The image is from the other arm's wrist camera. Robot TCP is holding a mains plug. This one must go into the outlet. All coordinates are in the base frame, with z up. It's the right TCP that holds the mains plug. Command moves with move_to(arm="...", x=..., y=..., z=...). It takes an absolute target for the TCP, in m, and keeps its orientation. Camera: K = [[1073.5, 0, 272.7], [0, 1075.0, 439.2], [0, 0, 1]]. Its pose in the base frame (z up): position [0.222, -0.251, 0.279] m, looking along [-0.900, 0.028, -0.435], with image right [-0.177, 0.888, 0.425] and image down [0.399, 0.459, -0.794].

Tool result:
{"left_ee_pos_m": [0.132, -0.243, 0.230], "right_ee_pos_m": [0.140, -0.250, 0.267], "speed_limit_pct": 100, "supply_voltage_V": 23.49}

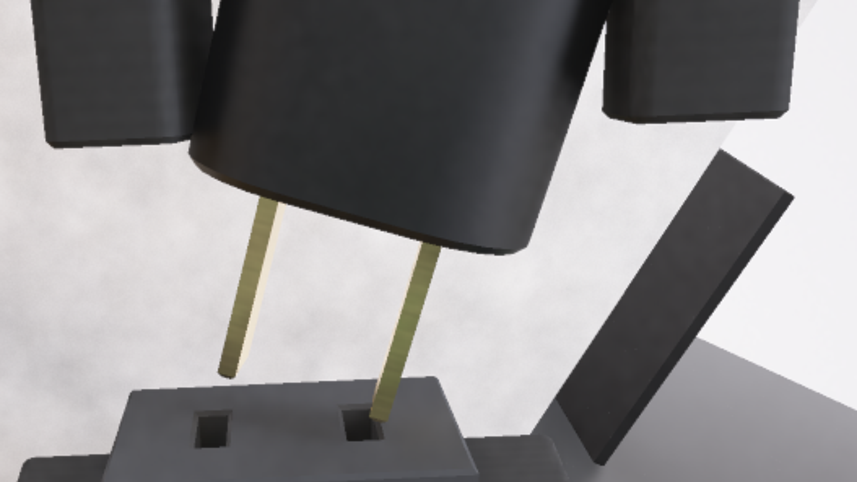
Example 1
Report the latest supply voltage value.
23.49 V
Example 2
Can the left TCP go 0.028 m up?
move_to(arm="left", x=0.132, y=-0.243, z=0.258)
